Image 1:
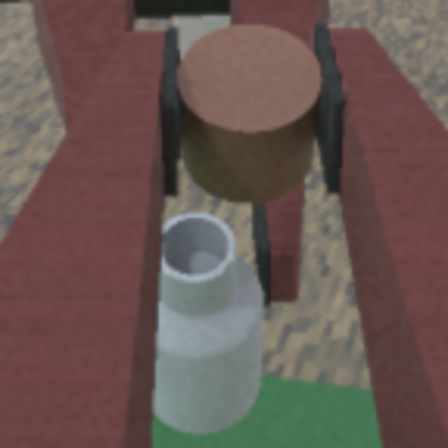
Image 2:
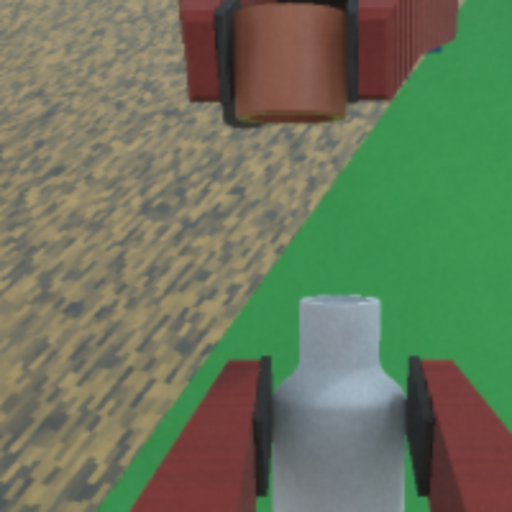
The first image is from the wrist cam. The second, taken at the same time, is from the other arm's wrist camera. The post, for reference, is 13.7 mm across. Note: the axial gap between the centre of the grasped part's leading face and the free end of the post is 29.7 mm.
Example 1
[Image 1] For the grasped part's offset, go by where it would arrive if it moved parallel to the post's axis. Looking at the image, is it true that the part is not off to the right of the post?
No
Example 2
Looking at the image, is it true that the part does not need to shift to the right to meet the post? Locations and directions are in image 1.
Yes
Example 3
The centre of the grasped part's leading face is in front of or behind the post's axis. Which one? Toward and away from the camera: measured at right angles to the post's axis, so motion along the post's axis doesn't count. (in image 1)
In front
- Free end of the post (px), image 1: (194, 245)
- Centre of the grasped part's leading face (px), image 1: (247, 150)
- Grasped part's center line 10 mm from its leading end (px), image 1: (248, 105)
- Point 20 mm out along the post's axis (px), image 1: (190, 171)
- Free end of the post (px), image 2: (339, 299)
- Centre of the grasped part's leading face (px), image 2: (291, 118)
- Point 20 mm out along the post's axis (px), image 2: (340, 177)
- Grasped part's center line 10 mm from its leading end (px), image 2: (290, 55)
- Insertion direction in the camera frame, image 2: [0.00, 0.98, 0.22]
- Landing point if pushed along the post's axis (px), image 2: (292, 296)
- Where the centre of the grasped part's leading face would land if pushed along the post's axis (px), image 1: (246, 265)
